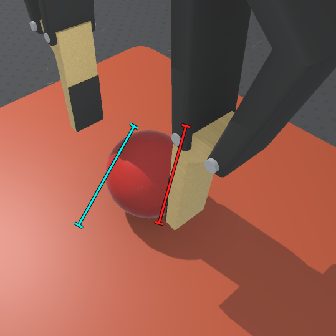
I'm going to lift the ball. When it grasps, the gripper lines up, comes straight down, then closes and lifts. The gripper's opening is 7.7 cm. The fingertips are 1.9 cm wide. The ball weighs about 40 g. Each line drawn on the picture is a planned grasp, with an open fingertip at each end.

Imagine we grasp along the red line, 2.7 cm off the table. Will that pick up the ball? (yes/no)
yes
